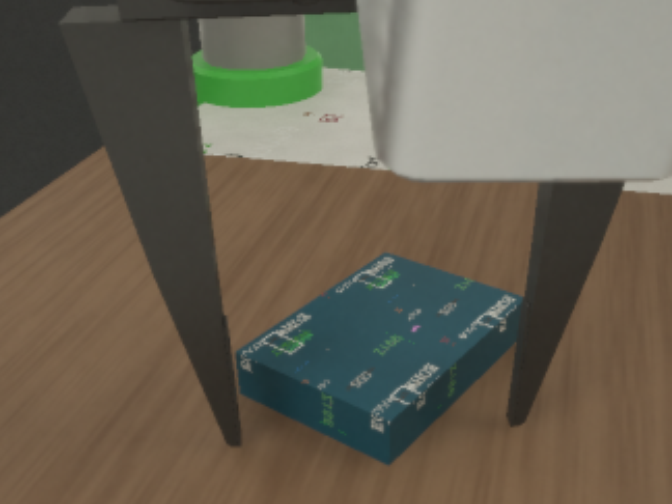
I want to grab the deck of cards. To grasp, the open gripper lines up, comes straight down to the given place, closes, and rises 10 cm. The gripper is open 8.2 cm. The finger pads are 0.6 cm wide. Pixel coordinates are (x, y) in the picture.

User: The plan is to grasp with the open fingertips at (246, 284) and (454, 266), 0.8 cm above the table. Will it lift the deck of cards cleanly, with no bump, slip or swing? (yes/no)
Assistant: no
